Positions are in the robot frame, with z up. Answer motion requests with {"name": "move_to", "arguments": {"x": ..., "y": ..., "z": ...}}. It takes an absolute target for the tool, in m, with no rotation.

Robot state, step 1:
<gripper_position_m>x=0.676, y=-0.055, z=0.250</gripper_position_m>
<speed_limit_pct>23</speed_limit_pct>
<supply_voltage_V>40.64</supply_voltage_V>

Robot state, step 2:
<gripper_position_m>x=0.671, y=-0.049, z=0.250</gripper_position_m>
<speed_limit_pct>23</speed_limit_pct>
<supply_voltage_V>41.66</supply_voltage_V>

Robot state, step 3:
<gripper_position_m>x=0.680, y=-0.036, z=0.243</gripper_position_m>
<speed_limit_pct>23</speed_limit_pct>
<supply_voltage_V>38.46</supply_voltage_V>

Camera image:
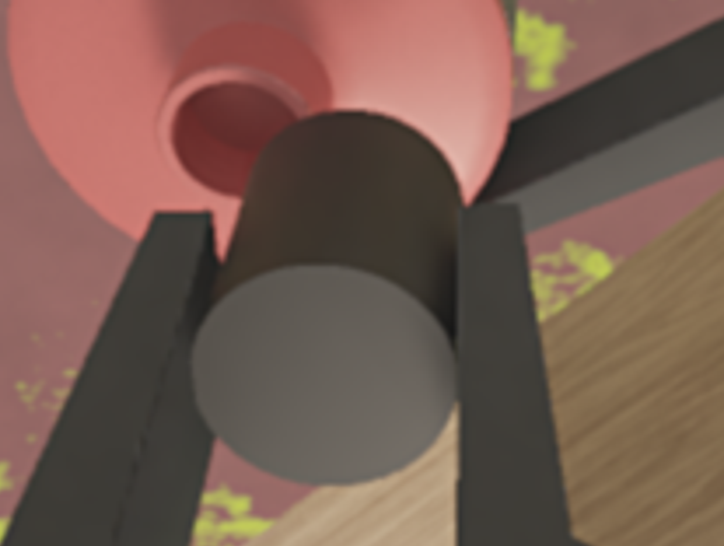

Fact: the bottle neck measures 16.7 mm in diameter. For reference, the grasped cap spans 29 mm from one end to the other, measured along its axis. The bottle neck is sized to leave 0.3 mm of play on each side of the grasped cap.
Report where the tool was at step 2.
x=0.671, y=-0.049, z=0.250
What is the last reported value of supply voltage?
38.46 V
